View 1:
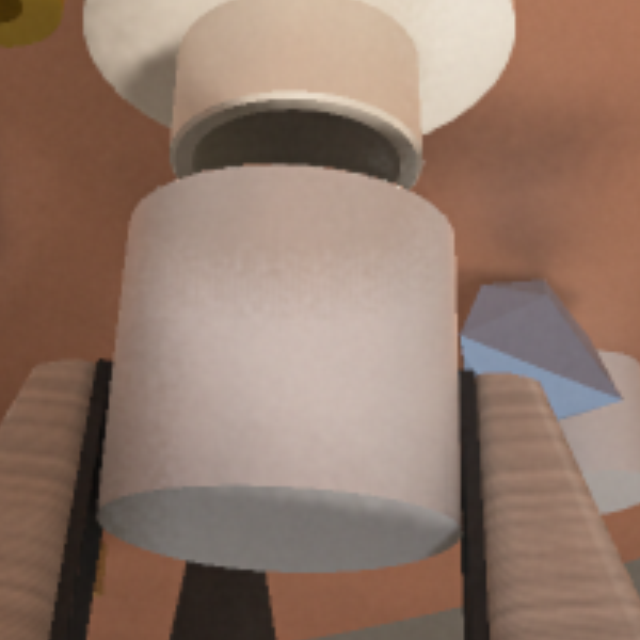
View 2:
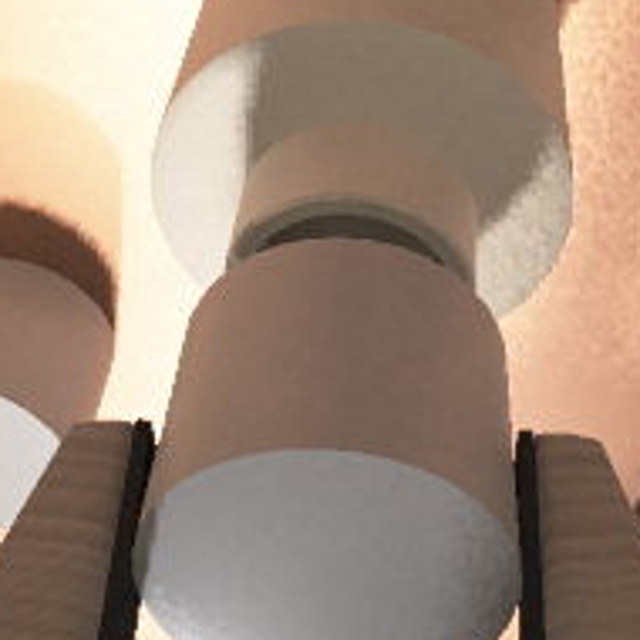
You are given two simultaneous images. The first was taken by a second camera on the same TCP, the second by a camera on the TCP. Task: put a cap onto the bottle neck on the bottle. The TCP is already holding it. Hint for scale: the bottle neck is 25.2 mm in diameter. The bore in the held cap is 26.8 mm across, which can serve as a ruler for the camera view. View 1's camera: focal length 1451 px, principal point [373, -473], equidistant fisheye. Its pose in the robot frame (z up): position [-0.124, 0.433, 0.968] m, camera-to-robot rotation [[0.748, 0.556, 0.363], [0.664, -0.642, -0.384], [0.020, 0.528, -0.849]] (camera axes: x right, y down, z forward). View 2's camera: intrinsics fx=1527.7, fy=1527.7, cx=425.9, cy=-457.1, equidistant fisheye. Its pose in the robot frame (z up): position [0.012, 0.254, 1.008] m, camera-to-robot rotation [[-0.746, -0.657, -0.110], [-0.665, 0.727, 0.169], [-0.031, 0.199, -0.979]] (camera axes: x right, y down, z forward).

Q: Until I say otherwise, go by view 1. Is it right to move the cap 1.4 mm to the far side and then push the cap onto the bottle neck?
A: Not yet. Tilt the cap's tail end 3.8 degrees to the near side, pivoting on its leading end. Then make that move, and guide it straight on.
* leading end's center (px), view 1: [291, 239]
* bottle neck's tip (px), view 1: [296, 167]
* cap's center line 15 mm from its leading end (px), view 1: [285, 382]
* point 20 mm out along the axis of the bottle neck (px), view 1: [293, 344]
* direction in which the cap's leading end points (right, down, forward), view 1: [0.01, -0.58, 0.81]
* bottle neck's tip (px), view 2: [348, 294]
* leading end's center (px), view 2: [344, 364]
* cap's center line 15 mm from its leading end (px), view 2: [335, 467]
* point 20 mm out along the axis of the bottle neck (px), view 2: [332, 431]
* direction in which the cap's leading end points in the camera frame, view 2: [0.00, -0.13, 0.99]
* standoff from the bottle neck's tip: 9.2 mm
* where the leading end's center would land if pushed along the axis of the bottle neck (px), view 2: [351, 305]
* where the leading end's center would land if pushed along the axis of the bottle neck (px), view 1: [293, 160]
